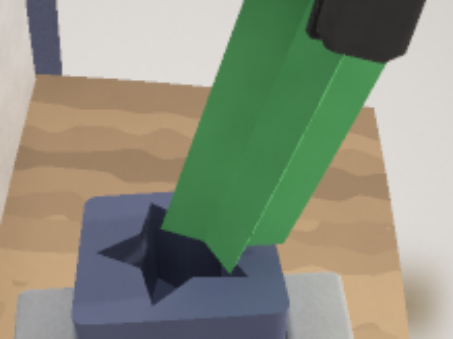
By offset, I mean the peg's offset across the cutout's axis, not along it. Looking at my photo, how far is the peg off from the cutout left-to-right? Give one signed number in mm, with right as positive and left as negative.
+8 mm
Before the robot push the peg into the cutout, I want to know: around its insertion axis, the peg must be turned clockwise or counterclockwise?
Clockwise
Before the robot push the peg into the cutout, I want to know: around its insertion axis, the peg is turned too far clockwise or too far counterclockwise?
Too far counterclockwise
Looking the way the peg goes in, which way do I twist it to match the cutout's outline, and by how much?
Clockwise, 20.6°
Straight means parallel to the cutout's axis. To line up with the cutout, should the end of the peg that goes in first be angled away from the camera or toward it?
toward
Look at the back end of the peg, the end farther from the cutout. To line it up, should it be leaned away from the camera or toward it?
Away
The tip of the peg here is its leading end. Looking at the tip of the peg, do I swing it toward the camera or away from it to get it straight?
Toward
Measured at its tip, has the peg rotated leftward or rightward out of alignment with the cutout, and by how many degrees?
Leftward, 17.2°
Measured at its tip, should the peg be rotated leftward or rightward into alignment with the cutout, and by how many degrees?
Rightward, 17.2°
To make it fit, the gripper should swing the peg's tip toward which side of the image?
Right
